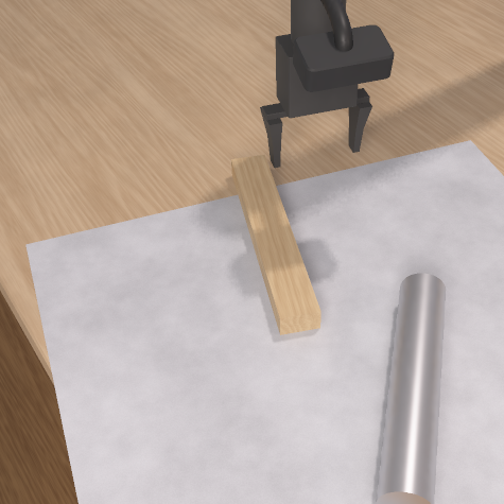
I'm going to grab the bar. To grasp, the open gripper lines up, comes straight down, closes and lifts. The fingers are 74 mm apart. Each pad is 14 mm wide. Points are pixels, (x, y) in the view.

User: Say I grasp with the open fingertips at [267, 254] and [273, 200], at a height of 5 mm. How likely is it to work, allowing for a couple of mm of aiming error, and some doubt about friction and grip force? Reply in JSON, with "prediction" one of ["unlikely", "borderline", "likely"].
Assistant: {"prediction": "unlikely"}
